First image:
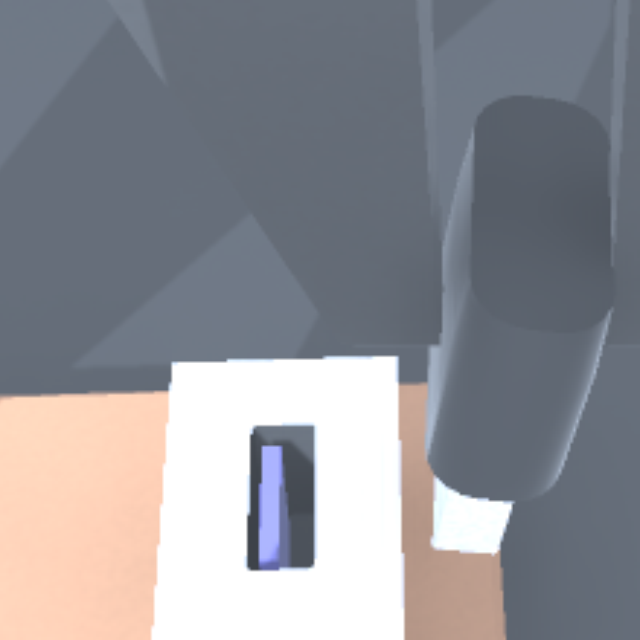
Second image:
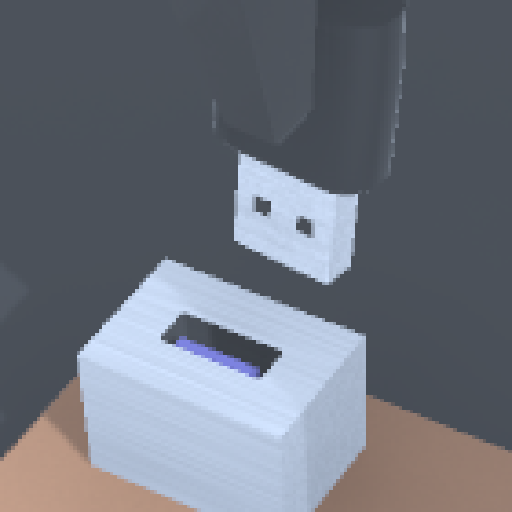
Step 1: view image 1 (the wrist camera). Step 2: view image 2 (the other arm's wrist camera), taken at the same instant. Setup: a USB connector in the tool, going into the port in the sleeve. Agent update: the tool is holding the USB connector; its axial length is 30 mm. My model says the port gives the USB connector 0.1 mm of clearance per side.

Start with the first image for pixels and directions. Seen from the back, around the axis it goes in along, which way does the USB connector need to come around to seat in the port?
Counterclockwise

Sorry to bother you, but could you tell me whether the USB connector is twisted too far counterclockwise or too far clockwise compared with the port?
Clockwise

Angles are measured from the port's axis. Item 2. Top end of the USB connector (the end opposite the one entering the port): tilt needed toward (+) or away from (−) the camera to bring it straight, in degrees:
-2°

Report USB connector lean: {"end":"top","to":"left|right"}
{"end":"top","to":"right"}

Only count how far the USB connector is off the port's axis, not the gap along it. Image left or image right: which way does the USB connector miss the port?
Image right

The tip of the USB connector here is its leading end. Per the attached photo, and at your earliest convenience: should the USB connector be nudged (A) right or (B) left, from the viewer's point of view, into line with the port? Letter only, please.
B
